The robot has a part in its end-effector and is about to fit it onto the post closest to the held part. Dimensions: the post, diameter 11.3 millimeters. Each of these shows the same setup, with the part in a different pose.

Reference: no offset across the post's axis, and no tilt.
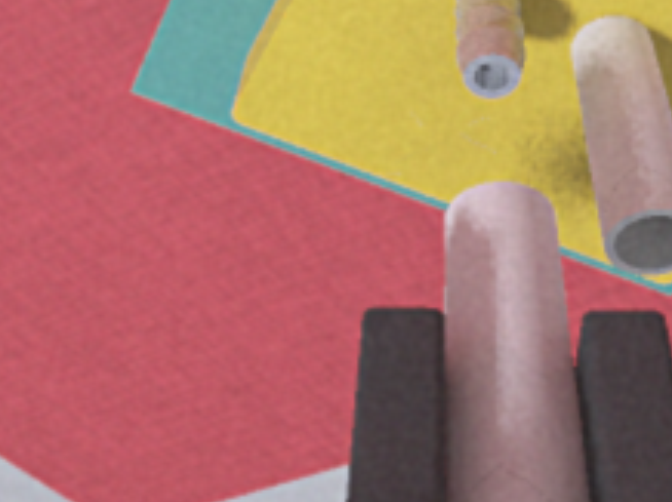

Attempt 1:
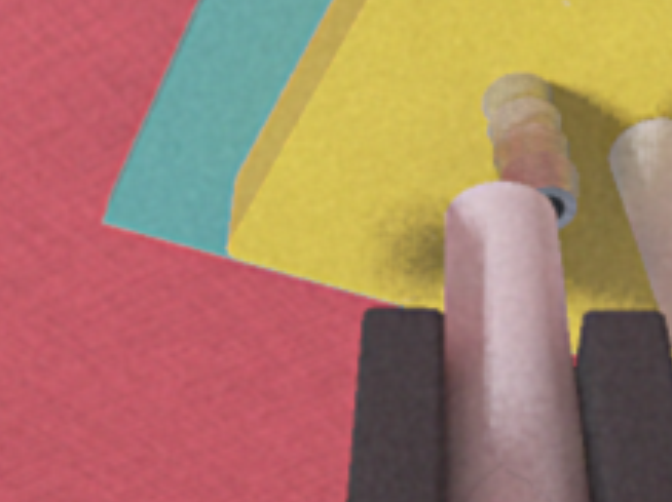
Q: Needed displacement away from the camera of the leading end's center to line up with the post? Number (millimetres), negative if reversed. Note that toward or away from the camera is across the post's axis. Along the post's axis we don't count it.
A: 3.9
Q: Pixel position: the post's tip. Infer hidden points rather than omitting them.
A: (544, 210)
